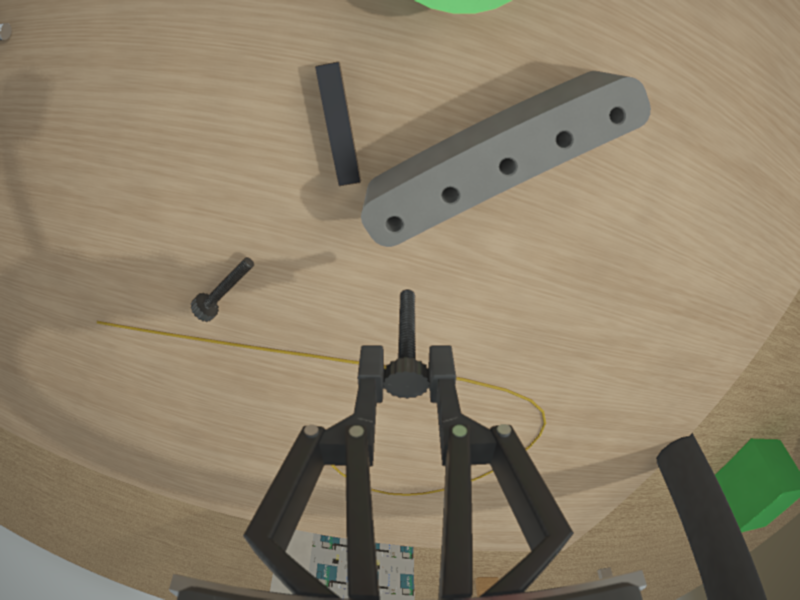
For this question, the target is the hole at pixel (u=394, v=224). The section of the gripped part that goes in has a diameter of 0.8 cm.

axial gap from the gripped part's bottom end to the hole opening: 8 mm
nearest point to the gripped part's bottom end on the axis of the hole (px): (393, 231)
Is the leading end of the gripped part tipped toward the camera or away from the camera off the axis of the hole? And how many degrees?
toward, 9 degrees
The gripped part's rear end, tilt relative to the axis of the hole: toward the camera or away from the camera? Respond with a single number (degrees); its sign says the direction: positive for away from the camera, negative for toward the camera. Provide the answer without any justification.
9
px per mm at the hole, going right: 2.1
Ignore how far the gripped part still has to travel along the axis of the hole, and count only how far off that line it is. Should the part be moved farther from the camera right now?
No
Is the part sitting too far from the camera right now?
Yes
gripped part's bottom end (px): (407, 294)
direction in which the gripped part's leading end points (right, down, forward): [0.02, -0.68, 0.73]
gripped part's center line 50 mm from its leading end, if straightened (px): (409, 361)
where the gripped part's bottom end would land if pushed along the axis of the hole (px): (407, 286)
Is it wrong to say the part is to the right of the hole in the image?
No
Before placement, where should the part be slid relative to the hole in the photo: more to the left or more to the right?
It should be slid more to the left.
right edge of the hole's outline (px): (402, 224)
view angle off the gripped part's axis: 42 degrees
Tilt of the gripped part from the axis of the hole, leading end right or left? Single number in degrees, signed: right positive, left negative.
1
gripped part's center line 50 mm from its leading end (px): (406, 375)
